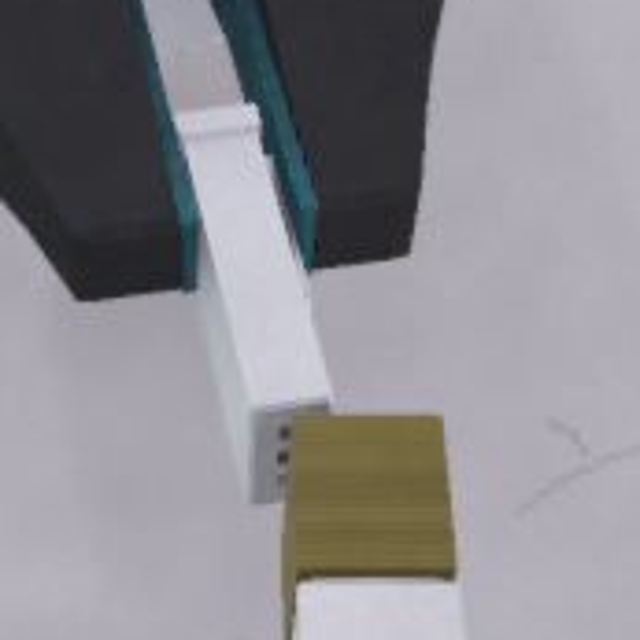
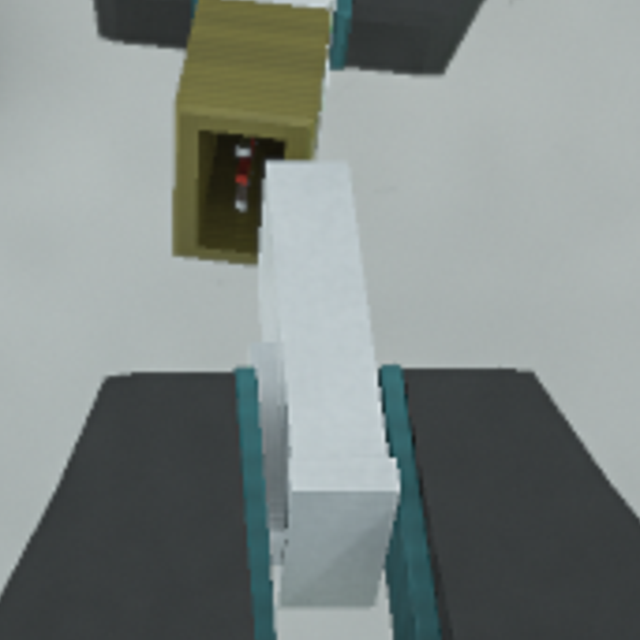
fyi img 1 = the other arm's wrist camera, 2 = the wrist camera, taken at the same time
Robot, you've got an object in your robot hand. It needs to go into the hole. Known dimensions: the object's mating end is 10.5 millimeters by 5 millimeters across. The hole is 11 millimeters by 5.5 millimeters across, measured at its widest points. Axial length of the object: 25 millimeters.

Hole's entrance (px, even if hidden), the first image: (356, 481)
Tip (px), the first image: (288, 456)
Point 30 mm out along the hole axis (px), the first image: (334, 143)
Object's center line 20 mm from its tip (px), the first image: (227, 225)
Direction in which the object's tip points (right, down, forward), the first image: [0.18, 0.86, -0.48]
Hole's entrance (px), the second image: (238, 195)
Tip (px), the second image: (300, 217)
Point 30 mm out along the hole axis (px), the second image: (162, 599)
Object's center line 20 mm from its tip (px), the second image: (327, 478)
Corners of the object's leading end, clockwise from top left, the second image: (265, 158), (347, 157), (332, 271), (257, 272)
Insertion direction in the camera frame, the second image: [0.17, -0.77, 0.61]
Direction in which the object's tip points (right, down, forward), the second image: [-0.02, -0.78, 0.63]
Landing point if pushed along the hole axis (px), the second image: (303, 199)
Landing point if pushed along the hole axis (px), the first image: (289, 477)
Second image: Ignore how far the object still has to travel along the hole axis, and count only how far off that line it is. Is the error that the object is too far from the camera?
No
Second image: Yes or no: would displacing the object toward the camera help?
No
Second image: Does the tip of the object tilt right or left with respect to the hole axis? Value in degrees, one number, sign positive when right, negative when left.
-10.5
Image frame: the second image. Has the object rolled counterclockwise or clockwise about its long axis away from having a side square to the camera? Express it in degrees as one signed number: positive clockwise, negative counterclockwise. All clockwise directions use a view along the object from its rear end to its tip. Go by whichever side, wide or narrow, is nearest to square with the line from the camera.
+8.2
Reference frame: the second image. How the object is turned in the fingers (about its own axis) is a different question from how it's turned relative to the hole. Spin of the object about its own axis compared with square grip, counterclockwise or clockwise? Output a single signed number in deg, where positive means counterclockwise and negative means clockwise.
0.0
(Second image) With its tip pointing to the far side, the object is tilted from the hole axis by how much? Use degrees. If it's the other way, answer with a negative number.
+1.3
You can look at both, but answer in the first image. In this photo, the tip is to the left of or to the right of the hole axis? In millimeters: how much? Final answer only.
Left, 4.1 mm
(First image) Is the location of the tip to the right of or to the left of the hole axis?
Left
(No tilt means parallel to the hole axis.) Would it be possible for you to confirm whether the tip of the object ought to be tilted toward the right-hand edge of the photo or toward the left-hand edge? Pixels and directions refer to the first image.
It ought to be tilted toward the left-hand edge.
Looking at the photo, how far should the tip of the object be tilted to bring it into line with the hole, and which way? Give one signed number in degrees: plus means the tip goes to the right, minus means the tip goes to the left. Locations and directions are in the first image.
-10.5°
